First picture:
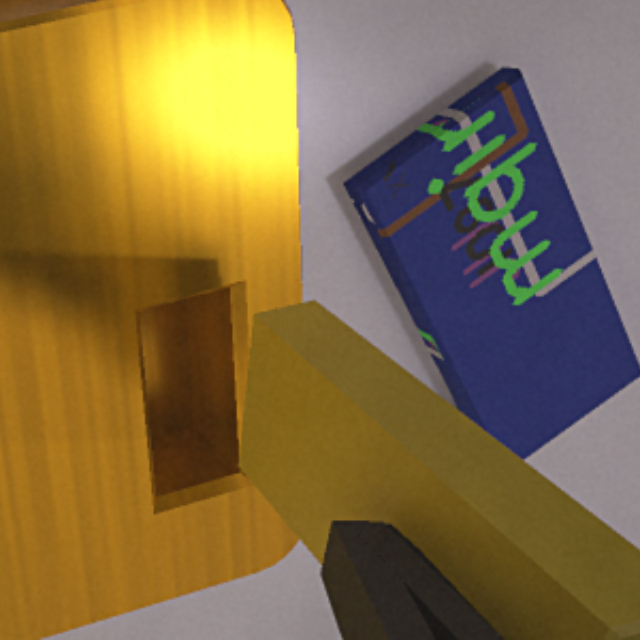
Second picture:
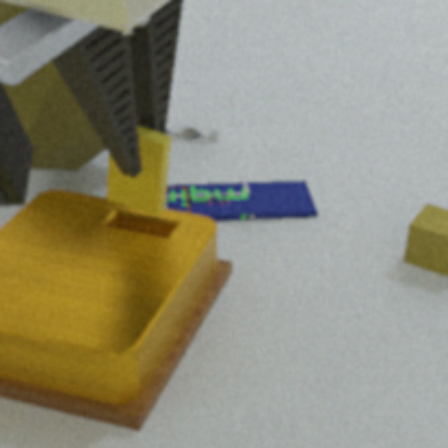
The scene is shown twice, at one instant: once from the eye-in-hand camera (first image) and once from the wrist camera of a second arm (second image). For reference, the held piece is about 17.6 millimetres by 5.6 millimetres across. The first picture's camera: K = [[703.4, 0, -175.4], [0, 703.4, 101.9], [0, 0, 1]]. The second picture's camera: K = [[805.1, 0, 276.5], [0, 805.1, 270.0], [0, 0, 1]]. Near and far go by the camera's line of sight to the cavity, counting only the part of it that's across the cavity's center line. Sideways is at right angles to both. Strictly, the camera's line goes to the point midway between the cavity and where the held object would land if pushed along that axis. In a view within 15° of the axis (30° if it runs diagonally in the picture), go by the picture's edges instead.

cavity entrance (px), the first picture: (198, 401)
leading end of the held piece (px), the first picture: (271, 383)
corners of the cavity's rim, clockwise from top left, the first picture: (145, 315), (237, 291), (246, 479), (161, 504)
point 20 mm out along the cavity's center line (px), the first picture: (390, 583)
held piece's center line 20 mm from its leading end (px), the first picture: (504, 611)
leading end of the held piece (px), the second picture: (135, 203)
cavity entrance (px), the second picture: (141, 223)
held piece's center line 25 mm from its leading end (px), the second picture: (141, 134)
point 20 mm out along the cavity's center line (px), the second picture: (137, 167)
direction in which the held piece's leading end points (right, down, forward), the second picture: [-0.17, 0.78, 0.61]
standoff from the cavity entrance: 4 mm
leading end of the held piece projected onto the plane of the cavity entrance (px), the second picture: (136, 214)
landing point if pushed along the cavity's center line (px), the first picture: (238, 357)
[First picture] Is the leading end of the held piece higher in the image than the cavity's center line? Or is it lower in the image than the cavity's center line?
higher
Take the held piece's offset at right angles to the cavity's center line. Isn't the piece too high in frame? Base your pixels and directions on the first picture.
Yes
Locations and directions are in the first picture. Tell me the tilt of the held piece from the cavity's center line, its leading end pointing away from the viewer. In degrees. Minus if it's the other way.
-6
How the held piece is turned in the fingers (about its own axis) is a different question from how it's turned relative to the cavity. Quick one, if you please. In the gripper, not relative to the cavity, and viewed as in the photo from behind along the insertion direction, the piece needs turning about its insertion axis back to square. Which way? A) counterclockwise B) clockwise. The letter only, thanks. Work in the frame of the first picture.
B
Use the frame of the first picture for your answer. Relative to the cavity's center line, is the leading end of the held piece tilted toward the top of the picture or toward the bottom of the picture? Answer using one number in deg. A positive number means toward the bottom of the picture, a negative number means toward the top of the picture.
-6
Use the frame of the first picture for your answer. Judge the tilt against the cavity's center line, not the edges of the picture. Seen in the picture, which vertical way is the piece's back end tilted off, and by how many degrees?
Down, 6°
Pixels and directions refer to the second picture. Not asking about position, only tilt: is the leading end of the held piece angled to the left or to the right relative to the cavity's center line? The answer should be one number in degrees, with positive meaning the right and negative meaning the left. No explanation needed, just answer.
-7
